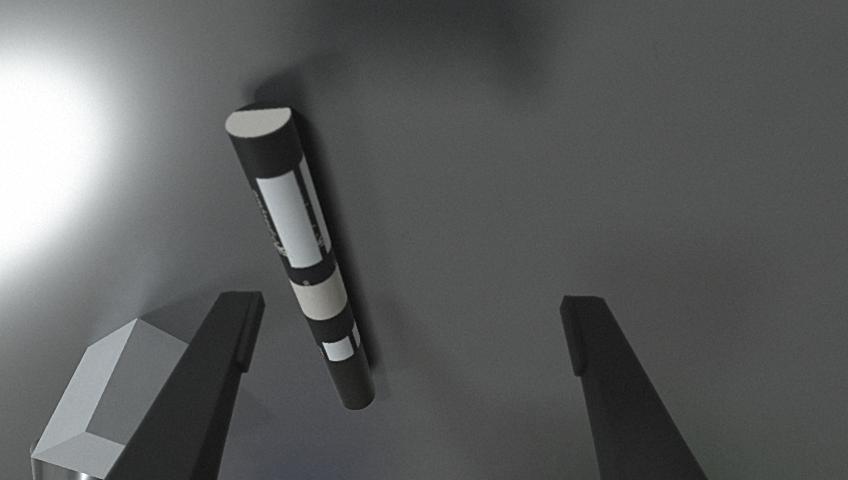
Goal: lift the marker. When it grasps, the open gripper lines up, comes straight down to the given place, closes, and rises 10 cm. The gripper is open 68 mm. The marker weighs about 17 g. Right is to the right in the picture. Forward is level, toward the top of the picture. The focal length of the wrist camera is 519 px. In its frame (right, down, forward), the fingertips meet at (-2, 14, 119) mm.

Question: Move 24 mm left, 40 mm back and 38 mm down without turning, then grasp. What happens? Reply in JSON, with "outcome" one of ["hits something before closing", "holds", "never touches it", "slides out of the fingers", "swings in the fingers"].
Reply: {"outcome": "holds"}

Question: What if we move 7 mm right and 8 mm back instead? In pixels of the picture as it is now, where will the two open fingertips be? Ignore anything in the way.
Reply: (301, 316) and (585, 320)
